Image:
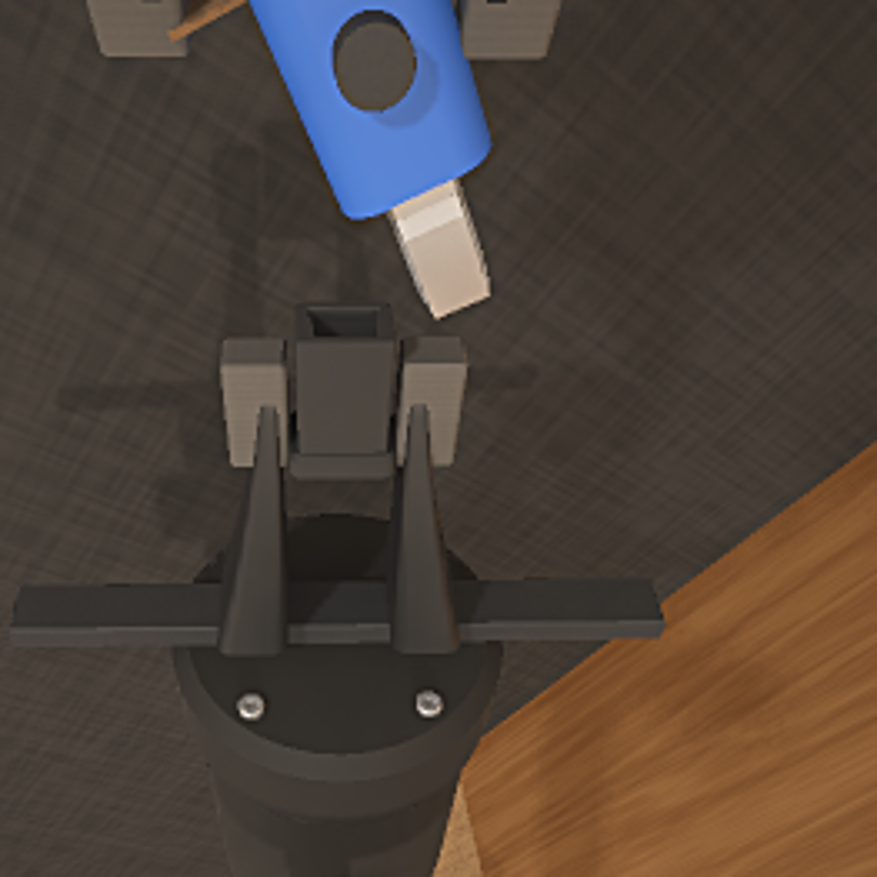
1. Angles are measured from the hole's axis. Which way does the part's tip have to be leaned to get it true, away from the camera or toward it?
Toward
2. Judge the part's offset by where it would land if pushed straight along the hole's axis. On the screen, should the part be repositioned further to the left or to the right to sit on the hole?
It should be repositioned further to the left.
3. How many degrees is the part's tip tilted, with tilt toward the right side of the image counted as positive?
24°
